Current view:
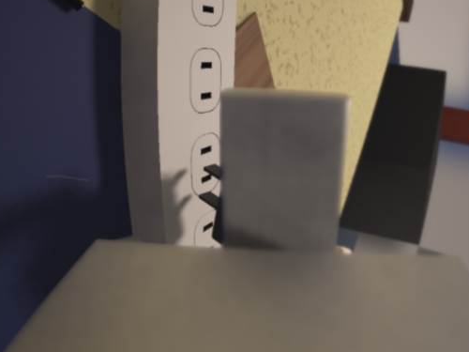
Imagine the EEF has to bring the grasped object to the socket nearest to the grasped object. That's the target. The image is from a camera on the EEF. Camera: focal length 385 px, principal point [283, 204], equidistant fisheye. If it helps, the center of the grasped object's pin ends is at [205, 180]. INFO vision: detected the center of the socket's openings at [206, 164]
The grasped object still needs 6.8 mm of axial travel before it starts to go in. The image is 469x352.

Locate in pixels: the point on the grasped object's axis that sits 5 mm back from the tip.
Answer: [214, 185]
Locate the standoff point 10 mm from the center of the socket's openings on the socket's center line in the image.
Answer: [225, 168]
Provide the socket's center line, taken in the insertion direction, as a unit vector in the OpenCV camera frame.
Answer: [-0.90, -0.20, 0.38]
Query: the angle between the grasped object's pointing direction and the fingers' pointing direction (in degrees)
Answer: 57°
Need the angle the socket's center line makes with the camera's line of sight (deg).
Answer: 55°
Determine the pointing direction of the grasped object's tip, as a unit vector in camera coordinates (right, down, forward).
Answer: [-0.78, -0.47, 0.41]
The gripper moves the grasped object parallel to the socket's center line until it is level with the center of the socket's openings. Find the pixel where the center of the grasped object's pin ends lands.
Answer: [192, 177]
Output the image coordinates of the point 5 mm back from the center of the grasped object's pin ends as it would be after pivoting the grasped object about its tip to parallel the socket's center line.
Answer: [215, 182]
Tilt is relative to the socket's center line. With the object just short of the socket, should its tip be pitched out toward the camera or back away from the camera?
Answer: Out toward the camera
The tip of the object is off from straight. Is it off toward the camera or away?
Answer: away
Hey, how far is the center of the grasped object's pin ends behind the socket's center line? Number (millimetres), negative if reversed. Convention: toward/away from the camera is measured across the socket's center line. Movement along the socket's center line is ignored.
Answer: -8
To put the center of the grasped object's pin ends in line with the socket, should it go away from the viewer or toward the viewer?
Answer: Away
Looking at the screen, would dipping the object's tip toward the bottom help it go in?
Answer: Yes
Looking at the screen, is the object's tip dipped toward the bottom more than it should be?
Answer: No
